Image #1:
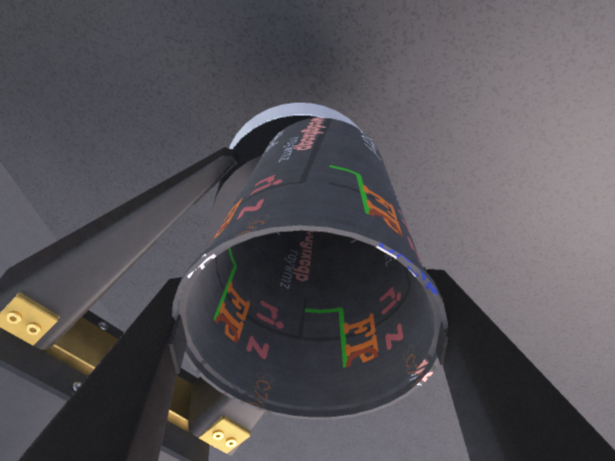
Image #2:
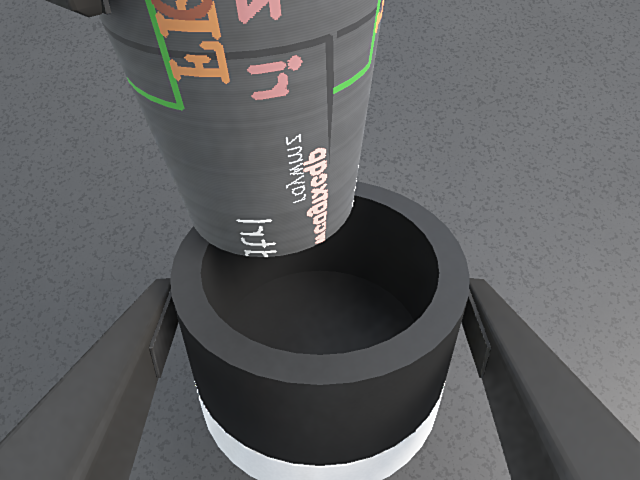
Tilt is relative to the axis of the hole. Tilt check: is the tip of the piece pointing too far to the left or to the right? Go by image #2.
right
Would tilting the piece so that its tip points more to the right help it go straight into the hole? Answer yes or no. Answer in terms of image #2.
no
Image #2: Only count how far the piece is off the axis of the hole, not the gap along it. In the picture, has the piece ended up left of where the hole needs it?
Yes
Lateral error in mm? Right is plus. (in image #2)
-11 mm
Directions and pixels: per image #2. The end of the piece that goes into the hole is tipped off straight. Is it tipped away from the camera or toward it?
away
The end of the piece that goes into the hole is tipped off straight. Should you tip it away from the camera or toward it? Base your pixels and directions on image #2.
toward
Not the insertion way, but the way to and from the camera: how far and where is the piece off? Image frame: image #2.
22 mm too far from the camera
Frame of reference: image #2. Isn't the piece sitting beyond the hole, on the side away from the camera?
Yes
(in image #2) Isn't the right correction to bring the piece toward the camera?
Yes
